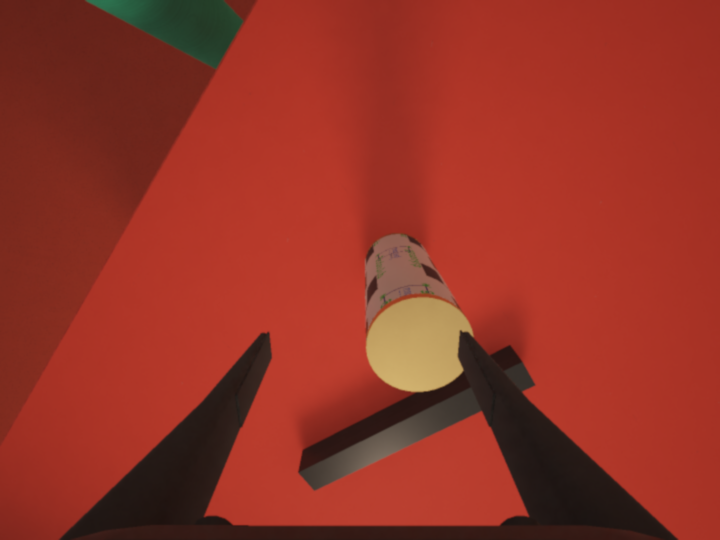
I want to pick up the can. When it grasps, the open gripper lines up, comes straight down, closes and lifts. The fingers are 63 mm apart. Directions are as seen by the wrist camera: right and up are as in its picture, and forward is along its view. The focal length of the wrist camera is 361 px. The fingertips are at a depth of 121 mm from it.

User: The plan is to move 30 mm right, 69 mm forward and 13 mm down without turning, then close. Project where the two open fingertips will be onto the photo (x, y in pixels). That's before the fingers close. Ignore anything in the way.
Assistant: (359, 341) and (479, 341)

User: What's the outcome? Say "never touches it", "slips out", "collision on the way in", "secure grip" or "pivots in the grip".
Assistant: secure grip

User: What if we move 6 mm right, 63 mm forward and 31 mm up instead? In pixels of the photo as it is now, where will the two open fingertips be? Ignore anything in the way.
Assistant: (313, 259) and (436, 258)

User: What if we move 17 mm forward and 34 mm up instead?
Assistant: (281, 246) and (446, 245)

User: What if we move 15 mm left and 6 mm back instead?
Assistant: (220, 348) and (417, 347)
